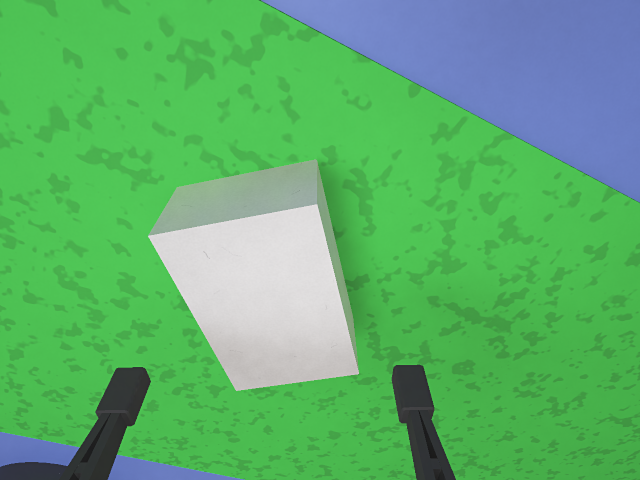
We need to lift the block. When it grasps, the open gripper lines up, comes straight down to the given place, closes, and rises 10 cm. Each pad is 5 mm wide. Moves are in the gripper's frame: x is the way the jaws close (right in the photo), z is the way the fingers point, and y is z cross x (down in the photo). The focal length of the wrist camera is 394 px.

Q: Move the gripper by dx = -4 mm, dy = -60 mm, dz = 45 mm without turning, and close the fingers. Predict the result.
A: The fingers miss it, and close on air.
